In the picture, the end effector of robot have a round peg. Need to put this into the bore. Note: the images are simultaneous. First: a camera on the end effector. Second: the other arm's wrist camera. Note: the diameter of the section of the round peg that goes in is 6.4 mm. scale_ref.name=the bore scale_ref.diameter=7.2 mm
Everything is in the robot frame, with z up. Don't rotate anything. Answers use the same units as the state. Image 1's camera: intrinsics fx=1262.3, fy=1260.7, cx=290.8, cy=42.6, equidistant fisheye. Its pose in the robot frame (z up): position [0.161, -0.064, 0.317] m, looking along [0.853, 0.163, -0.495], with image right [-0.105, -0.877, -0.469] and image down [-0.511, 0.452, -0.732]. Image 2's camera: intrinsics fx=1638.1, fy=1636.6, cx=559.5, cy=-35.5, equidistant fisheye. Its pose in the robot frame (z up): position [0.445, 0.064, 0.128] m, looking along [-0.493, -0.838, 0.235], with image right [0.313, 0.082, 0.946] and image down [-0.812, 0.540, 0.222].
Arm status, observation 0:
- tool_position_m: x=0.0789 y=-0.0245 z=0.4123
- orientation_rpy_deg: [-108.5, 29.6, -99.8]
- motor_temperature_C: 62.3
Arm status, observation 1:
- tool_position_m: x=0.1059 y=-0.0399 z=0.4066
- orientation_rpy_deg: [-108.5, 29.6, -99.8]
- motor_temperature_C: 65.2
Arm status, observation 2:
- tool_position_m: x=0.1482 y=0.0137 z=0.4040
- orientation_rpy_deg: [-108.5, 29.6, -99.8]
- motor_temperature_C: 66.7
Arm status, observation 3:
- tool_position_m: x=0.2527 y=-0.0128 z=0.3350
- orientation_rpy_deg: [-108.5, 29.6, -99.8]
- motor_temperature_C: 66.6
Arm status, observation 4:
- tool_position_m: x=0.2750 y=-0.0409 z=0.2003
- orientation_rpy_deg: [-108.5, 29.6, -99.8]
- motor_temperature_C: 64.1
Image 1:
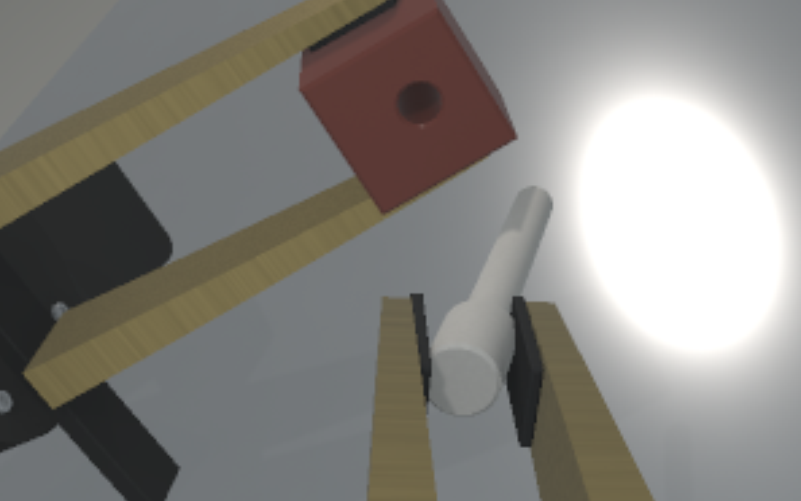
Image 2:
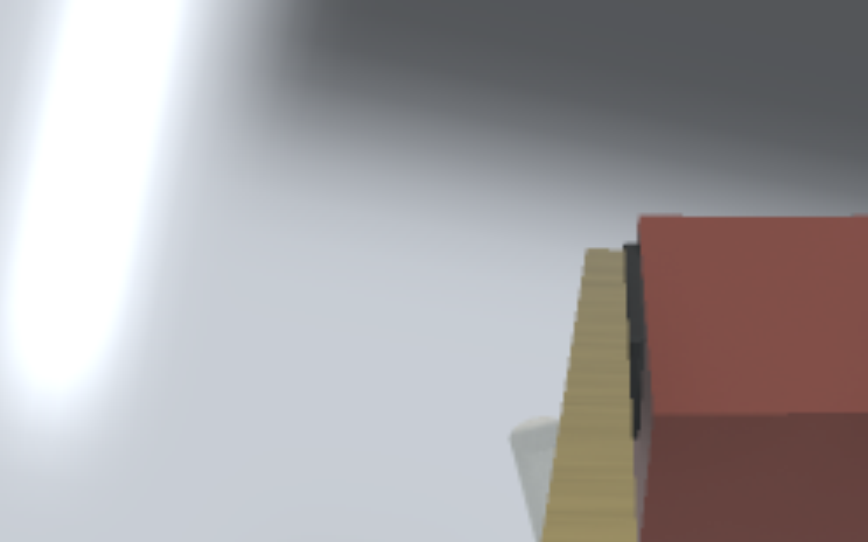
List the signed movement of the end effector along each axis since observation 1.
x=0.1691 y=-0.0010 z=-0.2063
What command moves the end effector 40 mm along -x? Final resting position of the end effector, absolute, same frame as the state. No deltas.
x=0.2350 y=-0.0409 z=0.2003
